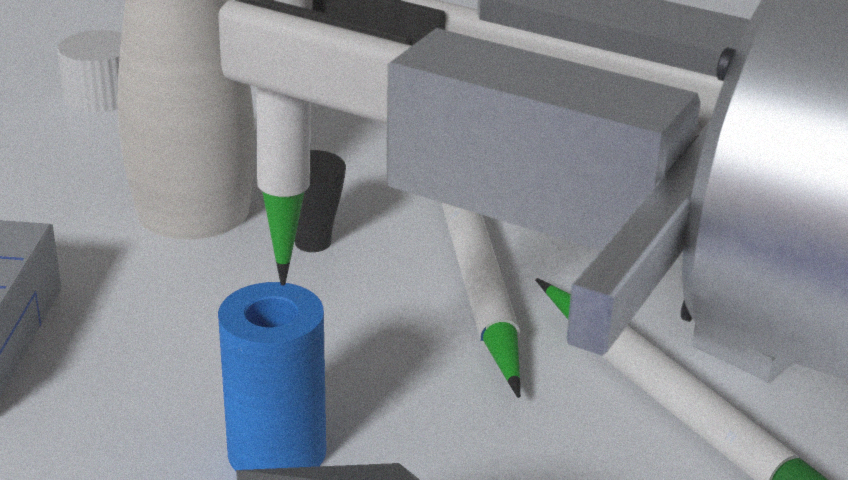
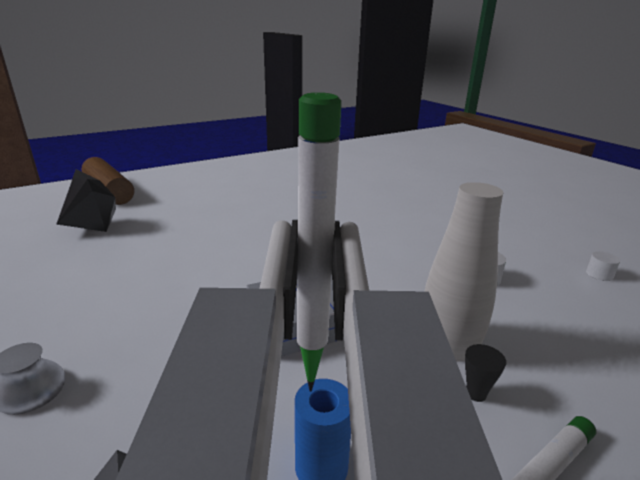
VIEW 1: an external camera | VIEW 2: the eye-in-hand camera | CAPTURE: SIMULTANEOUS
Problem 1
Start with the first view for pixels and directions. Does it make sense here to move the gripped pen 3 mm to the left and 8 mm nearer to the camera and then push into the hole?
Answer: Not yet. That move goes the wrong way. Shift the gripped pen 3 mm to the left and 8 mm further from the camera. Then slide it straight in.
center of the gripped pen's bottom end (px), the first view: [283, 284]
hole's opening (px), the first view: [271, 311]
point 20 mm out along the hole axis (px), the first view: [267, 234]
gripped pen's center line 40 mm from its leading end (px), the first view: [283, 116]
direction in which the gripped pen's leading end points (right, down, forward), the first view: [-0.06, 0.84, 0.54]
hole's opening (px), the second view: [324, 400]
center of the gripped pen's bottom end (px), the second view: [310, 390]
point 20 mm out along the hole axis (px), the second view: [325, 362]
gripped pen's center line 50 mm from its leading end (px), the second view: [314, 276]
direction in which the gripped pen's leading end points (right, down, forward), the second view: [-0.03, 0.87, 0.50]
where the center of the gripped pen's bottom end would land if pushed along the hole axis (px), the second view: [310, 415]
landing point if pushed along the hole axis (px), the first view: [284, 333]
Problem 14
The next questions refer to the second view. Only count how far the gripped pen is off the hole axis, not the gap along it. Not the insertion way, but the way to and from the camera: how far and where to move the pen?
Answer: 7 mm farther from the camera
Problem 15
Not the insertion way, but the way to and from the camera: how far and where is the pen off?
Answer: 7 mm too close to the camera
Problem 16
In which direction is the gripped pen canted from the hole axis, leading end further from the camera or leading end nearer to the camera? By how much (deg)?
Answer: further, 1.8°
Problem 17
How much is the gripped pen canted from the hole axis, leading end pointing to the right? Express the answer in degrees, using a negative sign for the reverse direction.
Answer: -0.8
